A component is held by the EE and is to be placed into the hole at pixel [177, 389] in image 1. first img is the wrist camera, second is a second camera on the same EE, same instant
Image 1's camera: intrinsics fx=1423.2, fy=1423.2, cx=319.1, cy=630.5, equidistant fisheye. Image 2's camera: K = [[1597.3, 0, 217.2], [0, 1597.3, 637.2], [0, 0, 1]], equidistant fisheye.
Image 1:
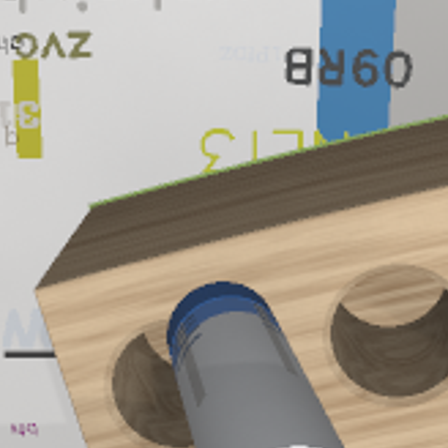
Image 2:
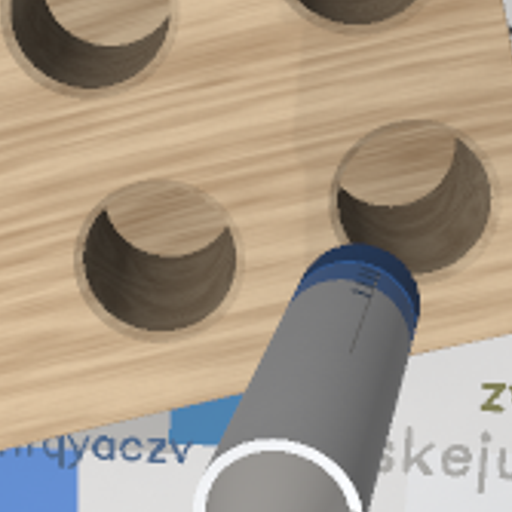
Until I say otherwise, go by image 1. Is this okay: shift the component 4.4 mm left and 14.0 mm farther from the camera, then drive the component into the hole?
No. Tilt the component's tail end 10.3° left and 3.3° farther from the camera, pivoting on its leading end. Then make that move, and push it straight in.
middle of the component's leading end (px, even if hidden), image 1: [220, 332]
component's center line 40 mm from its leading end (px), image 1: [256, 422]
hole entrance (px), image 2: [415, 203]
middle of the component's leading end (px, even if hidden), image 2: [359, 300]
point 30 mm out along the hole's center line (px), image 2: [441, 263]
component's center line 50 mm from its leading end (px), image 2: [307, 439]
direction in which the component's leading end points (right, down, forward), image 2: [0.20, -0.50, 0.85]
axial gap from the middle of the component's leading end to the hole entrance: 7.6 mm
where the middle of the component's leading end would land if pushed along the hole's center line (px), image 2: [355, 284]
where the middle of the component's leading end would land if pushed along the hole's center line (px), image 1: [224, 318]
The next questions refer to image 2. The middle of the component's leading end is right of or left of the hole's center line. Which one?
left
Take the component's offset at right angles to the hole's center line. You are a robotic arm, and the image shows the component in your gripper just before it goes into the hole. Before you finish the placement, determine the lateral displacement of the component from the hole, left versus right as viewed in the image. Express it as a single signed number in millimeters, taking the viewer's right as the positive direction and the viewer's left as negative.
-11.7 mm
